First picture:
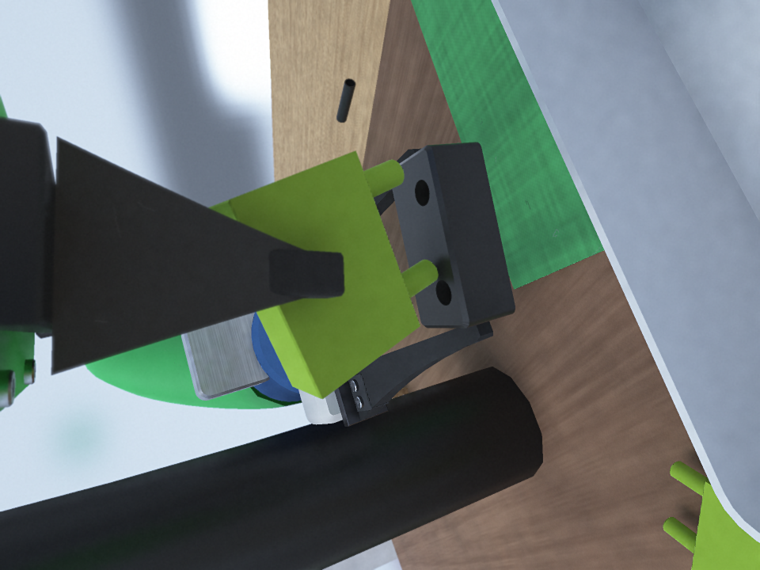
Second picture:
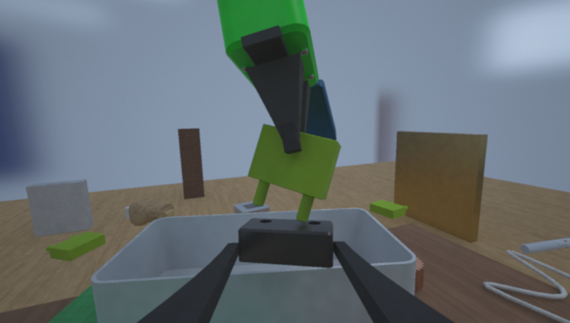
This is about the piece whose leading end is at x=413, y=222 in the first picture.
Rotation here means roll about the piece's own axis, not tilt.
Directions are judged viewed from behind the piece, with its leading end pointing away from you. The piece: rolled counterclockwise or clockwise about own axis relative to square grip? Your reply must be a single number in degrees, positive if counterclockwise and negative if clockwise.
-7.6

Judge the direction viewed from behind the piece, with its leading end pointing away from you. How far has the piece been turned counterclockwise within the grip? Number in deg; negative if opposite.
-7.6
